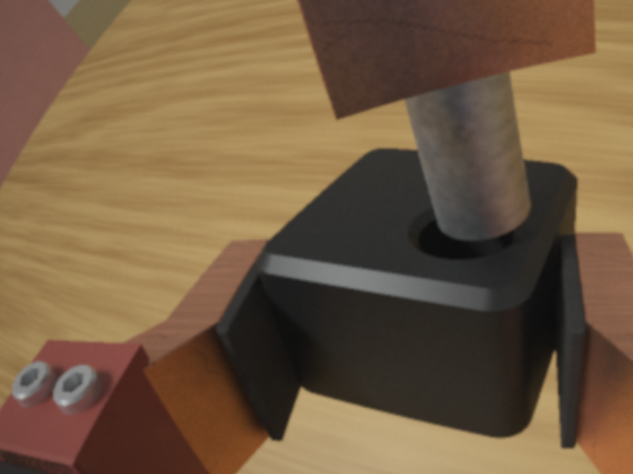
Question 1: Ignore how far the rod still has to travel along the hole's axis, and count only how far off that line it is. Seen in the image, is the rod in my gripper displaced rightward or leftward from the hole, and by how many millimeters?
Rightward, 2 mm
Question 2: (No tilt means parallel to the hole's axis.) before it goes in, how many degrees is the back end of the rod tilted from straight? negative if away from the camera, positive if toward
+4.5°
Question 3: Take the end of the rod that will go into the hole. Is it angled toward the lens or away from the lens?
Away from the lens
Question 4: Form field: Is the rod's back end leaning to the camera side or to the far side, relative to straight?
The back end leans 4.5° to the camera side.
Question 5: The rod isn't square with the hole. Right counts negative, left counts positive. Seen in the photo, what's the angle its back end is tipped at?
7.9°
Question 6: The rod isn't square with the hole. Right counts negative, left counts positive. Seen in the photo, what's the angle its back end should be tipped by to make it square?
-7.9°
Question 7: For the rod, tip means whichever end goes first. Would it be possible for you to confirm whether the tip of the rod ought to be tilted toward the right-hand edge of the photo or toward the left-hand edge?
It ought to be tilted toward the left-hand edge.
